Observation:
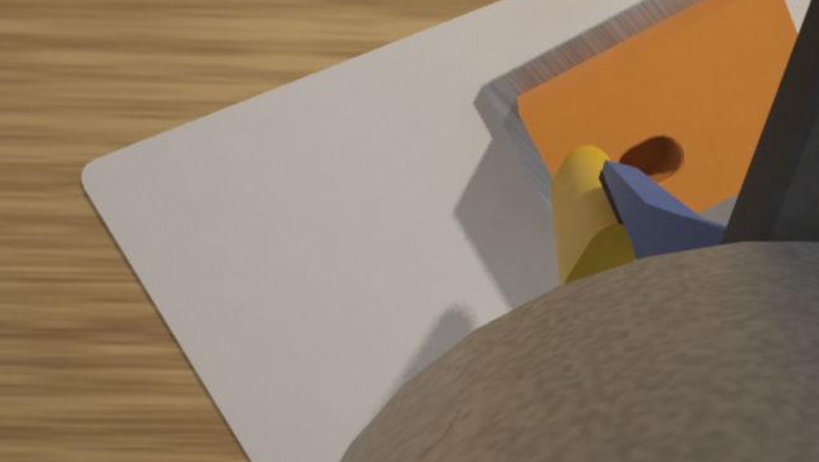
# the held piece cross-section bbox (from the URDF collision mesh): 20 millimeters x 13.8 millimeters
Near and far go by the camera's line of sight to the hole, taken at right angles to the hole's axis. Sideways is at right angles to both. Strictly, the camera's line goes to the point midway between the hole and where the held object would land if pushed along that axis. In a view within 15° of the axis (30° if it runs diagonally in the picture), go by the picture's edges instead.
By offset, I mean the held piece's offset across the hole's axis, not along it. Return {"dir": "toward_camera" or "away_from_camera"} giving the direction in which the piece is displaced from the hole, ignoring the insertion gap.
{"dir": "toward_camera"}

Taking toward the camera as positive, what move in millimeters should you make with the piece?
-15.0 mm

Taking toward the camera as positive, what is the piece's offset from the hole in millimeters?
15.0 mm

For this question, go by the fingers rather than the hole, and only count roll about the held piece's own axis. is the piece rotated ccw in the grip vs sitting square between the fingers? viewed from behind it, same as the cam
no

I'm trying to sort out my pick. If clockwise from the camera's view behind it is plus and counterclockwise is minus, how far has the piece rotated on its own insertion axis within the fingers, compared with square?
15°

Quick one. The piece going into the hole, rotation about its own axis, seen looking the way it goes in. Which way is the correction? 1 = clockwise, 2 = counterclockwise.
1

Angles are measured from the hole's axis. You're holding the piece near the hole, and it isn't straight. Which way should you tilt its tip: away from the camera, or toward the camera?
toward

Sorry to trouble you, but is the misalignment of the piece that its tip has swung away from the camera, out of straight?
Yes

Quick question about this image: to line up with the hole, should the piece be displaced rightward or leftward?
It should be displaced rightward.

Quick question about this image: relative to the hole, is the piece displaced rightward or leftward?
It's displaced leftward.
